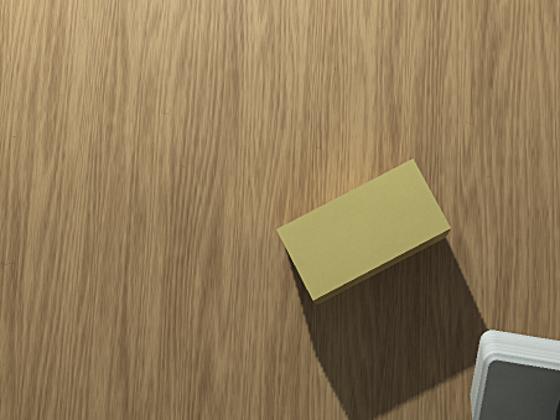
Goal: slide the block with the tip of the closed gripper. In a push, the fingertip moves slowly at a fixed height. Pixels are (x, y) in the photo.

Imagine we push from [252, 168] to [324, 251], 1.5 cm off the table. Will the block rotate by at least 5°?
Yes.
